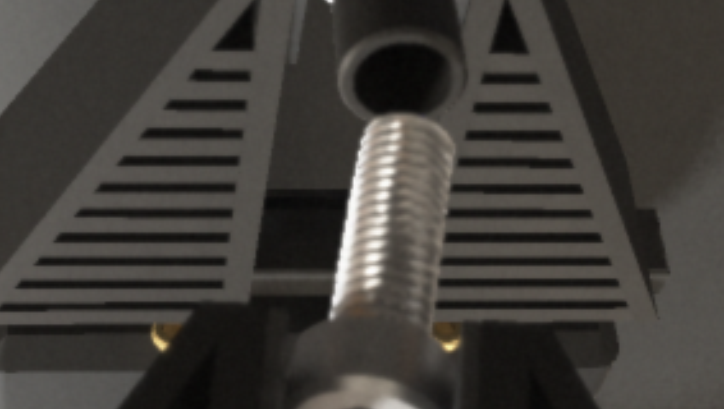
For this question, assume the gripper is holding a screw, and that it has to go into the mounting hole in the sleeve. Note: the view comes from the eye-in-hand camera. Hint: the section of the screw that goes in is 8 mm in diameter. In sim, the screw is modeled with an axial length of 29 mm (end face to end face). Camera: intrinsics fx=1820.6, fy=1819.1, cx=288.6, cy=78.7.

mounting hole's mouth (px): (403, 81)
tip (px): (407, 142)
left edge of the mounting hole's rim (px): (352, 87)
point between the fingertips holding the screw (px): (370, 379)
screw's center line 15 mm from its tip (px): (386, 284)
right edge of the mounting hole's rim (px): (453, 75)
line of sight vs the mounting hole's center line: 40 deg
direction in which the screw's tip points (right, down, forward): [0.15, -0.72, 0.68]
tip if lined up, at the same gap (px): (408, 121)
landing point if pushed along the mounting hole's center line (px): (402, 102)
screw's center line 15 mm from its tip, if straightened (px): (423, 270)

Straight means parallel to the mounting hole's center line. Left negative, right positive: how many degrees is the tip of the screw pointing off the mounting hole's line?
12°

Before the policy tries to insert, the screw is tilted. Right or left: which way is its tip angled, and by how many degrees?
Right, 12 degrees

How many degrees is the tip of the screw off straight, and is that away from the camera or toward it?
5°, toward the camera

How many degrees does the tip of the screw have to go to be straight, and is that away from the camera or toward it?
5°, away from the camera

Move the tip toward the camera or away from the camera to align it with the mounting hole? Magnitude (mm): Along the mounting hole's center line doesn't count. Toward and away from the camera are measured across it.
2.3 mm toward

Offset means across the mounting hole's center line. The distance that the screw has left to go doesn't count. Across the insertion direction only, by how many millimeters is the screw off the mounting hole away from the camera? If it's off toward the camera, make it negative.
+2.3 mm
